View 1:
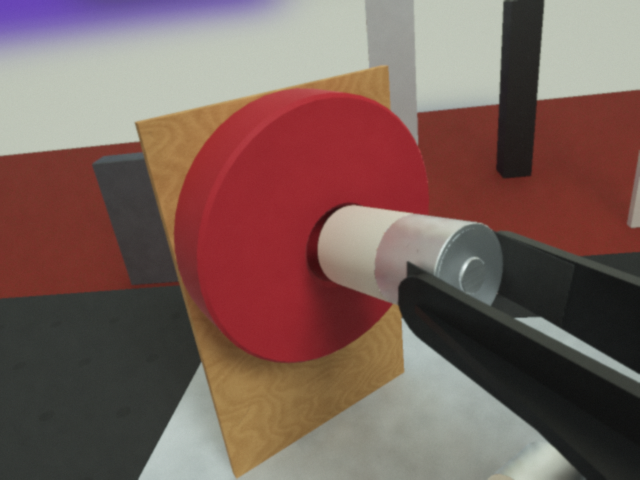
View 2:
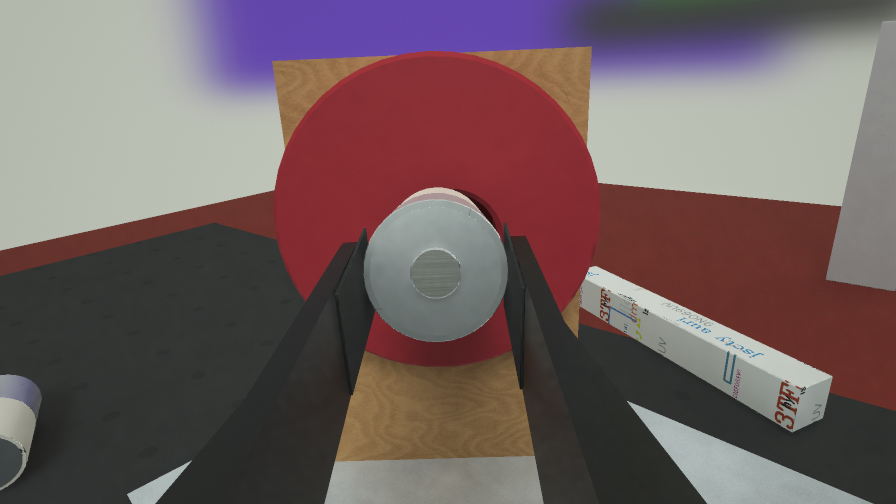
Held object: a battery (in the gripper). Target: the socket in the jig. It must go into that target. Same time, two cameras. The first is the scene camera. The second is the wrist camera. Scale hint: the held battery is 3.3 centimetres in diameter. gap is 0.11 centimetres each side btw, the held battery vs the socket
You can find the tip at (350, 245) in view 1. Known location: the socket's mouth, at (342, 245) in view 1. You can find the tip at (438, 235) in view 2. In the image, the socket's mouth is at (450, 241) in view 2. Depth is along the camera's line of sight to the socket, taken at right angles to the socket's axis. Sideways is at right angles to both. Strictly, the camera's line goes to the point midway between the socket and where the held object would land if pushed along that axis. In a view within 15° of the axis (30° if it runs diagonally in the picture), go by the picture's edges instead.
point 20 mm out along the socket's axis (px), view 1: (372, 261)
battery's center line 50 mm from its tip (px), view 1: (443, 268)
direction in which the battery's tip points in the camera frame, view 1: [-0.57, -0.14, 0.81]
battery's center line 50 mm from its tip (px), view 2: (436, 263)
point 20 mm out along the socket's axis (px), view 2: (450, 259)
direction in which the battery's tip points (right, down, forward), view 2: [-0.01, -0.17, 0.99]
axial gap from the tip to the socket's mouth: 1.15 cm
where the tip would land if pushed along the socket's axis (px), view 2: (438, 226)
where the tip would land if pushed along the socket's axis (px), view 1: (333, 237)
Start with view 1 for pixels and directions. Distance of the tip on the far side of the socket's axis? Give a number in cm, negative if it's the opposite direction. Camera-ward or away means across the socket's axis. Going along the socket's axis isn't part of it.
-0.69
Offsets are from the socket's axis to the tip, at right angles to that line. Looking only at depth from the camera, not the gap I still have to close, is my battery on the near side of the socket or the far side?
It's on the near side.
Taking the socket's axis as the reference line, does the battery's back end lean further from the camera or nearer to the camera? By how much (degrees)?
nearer, 5°
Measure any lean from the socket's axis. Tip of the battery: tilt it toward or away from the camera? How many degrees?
Toward, 5°
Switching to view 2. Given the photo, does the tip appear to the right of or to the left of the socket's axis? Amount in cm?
left, 0.45 cm
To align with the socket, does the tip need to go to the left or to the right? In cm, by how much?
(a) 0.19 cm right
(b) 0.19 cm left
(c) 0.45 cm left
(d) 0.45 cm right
d
